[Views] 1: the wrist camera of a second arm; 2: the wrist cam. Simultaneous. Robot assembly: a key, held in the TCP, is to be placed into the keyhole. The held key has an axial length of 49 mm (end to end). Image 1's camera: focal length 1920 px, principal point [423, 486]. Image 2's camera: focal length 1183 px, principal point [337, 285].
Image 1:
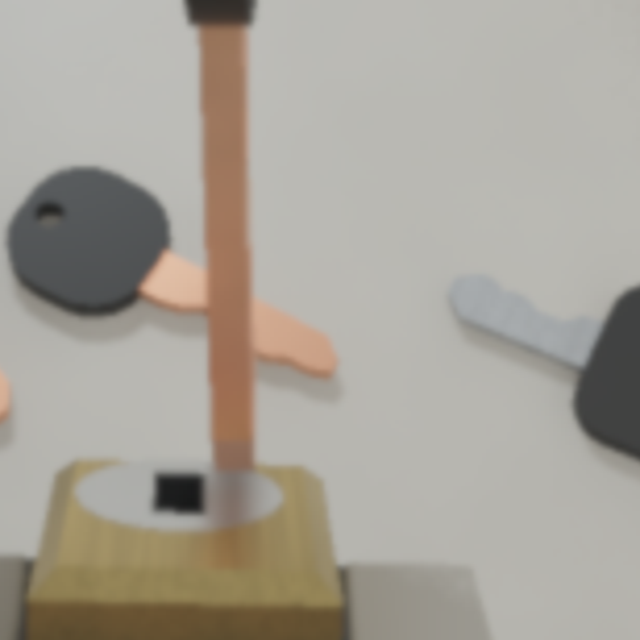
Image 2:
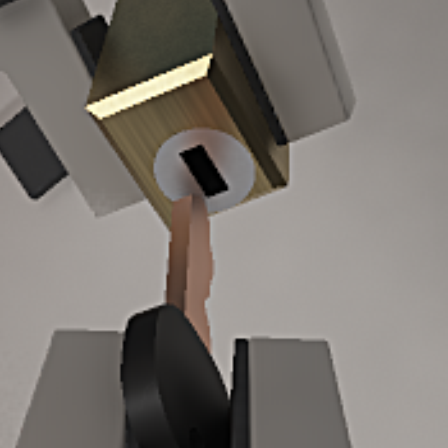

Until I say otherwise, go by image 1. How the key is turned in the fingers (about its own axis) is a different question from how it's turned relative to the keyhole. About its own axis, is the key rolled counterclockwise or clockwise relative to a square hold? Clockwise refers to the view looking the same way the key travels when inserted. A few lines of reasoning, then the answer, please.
Across its tip, its midline runs from [214, 466] to [255, 466]
Square in the fingers, that would run from [217, 463] to [252, 469]
So it's rolled about 27° counterclockwise
So: counterclockwise
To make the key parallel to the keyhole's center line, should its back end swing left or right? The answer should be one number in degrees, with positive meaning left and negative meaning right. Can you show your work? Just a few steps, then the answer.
Tip at [235, 466]
20 mm back along its center line: [227, 160]
If it were straight, that would be at [246, 160]
The difference has a component of 19.0 px left
At about 16.32 px/mm, that's 19.0 / 16.32 = 1.2 mm
Its back end leans asin(1.2 / 20) = 3° that way, so its tip points right
So: -3
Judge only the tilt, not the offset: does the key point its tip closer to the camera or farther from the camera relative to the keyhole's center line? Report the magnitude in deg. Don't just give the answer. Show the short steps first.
If it were straight, the key would be seen about 71° from end-on
It's seen about 70° from end-on
Its back end leans 71 - 70 = 1° closer to the camera, so its tip points farther from the camera
So: farther, 1°
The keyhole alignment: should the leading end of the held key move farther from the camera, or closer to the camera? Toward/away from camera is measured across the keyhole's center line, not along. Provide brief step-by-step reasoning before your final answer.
Image 1: tip at [235, 466], keyhole at [179, 493]
Image 2: tip at [194, 205], keyhole at [204, 171]
Let g be the gap along the axis, d the offset away from image 1's camera, and s the offset to the right in image 1
s ≈ 3.5 mm
In image 1 it looks 1.9 mm out along the axis: 0.94 g + 0.35 d - 0.01 s = 1.9
In image 2 it looks -0.7 mm across the axis (right is positive): 0.56 d - 0.83 s = -0.7
Solving: g = 0.6 mm, d = 3.9 mm
So: closer
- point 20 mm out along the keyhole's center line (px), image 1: [187, 178]
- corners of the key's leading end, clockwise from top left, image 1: [215, 460], [256, 460], [255, 471], [214, 471]
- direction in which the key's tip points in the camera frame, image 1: [-0.01, 0.94, 0.35]
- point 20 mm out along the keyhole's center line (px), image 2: [192, 267]
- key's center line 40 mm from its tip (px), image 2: [183, 418]
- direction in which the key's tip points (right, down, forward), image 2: [-0.07, -0.61, 0.79]
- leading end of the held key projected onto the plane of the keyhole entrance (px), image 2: [195, 203]
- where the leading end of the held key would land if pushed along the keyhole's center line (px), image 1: [234, 474]
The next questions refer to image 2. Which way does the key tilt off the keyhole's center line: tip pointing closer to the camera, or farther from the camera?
farther
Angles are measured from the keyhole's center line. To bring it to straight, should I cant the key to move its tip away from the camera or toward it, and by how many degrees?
Tip toward the camera, 2°
